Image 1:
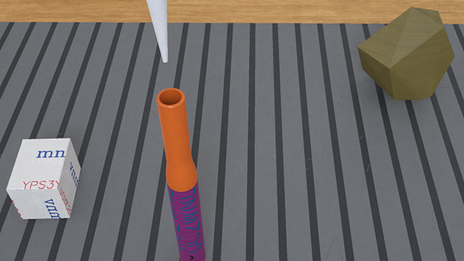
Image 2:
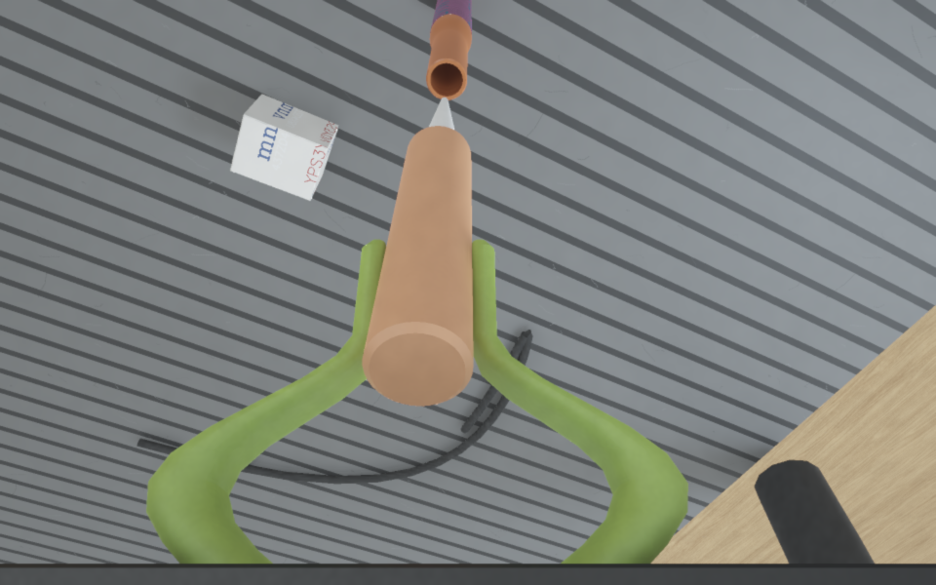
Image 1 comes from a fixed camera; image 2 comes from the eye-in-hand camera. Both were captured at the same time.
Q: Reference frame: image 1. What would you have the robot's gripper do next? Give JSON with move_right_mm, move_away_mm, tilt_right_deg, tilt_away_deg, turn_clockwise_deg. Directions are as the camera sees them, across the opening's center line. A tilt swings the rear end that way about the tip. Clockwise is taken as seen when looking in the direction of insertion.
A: {"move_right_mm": 0.0, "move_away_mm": 0.0, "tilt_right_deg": 0, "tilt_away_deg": 0, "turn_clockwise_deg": 0}
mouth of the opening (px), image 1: (170, 97)
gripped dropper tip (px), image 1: (165, 61)
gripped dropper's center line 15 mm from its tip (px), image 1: (161, 31)
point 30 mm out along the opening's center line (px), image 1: (162, 42)
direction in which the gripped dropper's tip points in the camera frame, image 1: [0.02, 0.68, 0.73]
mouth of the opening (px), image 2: (446, 79)
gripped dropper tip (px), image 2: (444, 100)
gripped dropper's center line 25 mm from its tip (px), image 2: (441, 132)
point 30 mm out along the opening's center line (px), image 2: (443, 111)
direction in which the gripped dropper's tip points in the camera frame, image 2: [0.00, -0.56, 0.83]
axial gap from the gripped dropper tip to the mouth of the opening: 20 mm
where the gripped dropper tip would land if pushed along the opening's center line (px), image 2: (446, 79)
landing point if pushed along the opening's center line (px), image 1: (170, 97)
